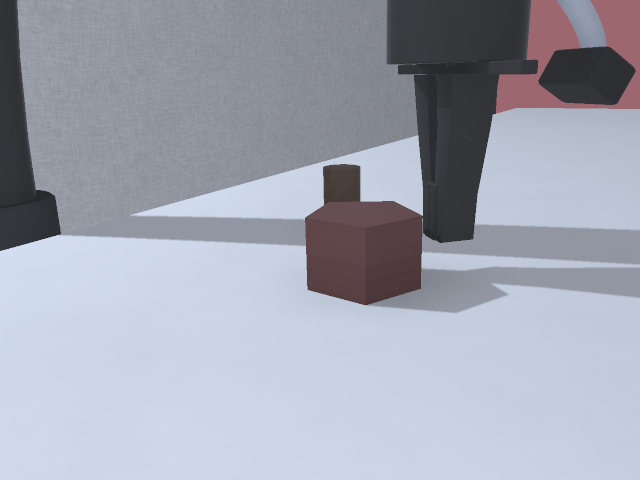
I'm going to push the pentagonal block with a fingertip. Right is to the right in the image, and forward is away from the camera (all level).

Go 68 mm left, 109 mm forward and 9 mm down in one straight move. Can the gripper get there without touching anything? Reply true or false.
false
